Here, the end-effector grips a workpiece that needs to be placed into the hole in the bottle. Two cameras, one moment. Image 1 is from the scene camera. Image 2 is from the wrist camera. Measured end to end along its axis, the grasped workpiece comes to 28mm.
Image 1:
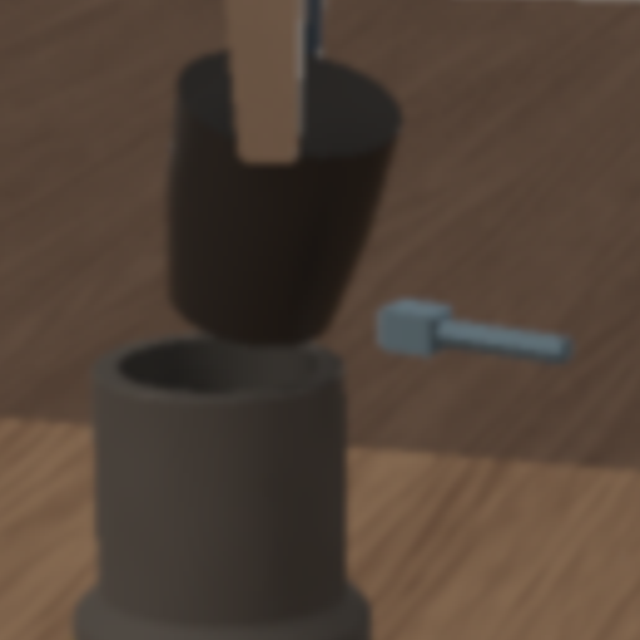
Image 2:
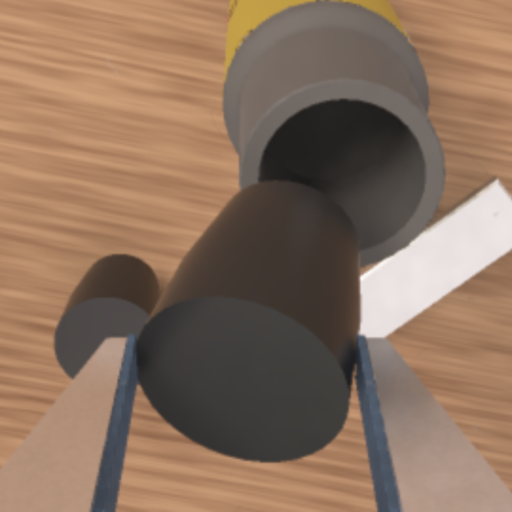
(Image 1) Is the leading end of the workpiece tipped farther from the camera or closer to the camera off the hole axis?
farther

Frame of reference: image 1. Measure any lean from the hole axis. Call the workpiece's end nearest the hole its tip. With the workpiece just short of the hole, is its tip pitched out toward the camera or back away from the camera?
Back away from the camera

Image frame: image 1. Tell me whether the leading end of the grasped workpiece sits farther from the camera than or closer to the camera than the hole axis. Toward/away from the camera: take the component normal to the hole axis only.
closer

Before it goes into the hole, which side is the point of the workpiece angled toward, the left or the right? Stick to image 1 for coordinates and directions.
It's angled toward the left.

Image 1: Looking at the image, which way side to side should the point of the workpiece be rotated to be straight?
Right

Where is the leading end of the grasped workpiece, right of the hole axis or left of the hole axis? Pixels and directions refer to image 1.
right

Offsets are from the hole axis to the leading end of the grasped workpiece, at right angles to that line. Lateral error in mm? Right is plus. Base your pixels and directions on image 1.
4.2 mm
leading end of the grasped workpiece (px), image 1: (251, 302)
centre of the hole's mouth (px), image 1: (218, 364)
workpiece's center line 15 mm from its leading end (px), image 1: (271, 196)
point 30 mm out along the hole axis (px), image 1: (214, 131)
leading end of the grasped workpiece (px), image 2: (288, 239)
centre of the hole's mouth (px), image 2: (342, 177)
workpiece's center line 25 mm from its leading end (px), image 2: (245, 364)
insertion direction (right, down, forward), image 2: [0.00, -0.29, 0.96]
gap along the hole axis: 10.4 mm
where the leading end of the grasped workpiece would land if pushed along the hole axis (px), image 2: (285, 208)
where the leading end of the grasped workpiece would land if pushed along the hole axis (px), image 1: (252, 384)
